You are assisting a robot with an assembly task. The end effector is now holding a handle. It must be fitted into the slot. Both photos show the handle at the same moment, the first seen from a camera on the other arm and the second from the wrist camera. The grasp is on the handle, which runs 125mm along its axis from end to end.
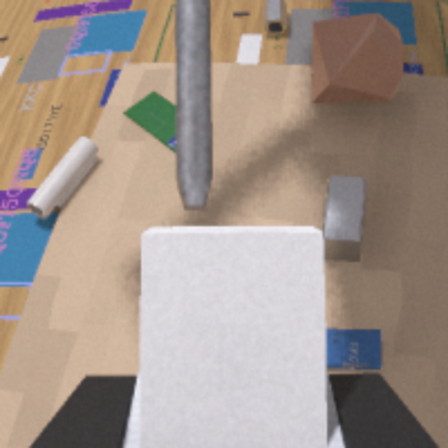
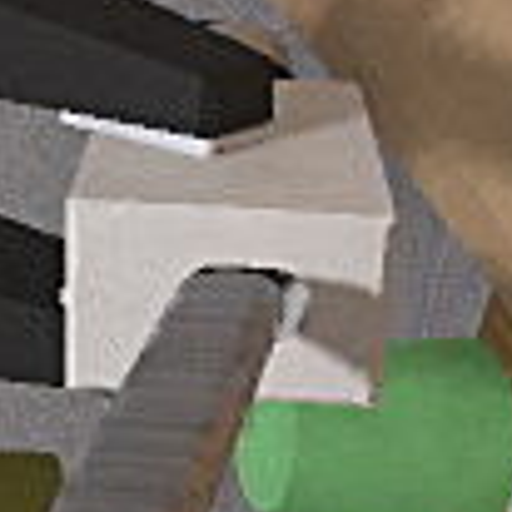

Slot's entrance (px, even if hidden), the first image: (228, 257)
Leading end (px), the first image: (194, 207)
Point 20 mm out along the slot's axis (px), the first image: (227, 129)
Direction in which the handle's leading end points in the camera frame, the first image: [0.02, 1.00, 0.10]
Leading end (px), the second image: (237, 287)
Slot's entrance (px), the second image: (244, 305)
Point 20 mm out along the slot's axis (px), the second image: (242, 392)
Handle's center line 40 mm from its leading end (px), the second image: (141, 487)
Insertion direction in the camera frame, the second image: [0.12, -0.53, 0.84]
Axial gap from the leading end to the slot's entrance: 7.3 mm
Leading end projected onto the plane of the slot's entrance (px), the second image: (238, 259)
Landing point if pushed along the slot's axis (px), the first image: (194, 256)
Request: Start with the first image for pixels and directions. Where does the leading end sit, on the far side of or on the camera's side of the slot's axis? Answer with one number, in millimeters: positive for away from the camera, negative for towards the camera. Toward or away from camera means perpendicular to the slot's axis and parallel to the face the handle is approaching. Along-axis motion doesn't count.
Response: -0.7
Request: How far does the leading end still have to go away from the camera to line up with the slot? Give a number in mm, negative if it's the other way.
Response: 0.7
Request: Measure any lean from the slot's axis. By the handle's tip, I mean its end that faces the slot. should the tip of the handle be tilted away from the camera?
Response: no
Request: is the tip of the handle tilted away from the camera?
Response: yes
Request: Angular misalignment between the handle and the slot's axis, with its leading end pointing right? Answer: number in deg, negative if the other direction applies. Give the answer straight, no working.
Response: 0.9
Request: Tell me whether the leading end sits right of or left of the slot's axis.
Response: Left
